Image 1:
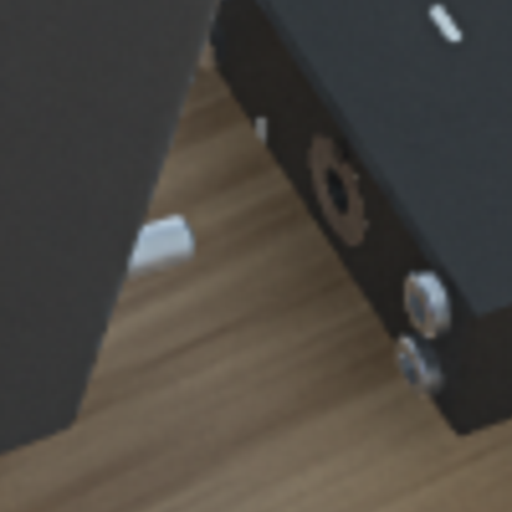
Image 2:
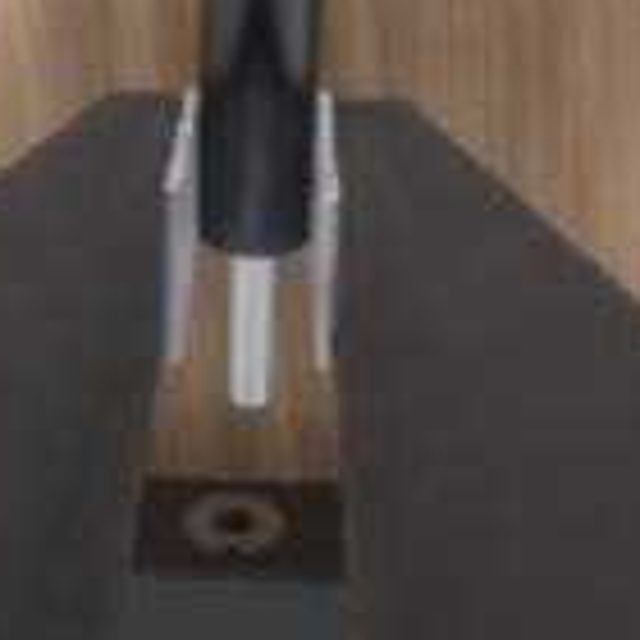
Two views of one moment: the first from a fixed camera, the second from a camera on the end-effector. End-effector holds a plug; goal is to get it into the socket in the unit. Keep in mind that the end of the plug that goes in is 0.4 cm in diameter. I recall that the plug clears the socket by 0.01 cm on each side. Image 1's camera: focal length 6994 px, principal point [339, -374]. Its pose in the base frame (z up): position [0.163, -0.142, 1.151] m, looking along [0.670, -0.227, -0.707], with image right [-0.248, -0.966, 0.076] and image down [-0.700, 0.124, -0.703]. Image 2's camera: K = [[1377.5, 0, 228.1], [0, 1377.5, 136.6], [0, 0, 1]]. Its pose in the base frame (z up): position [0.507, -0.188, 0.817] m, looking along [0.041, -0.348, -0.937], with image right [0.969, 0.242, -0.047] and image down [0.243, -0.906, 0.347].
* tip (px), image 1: [188, 236]
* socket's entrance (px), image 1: [337, 190]
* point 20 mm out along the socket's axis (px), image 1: [123, 265]
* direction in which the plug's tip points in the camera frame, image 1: [0.88, -0.24, 0.40]
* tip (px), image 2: [249, 399]
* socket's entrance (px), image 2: [233, 522]
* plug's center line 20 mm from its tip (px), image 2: [254, 210]
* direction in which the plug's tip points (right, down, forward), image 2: [-0.02, 0.92, 0.39]
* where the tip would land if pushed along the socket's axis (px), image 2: [246, 517]
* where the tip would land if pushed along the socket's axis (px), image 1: [330, 187]
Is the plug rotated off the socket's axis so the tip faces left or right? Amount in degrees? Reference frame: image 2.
left, 0.3°
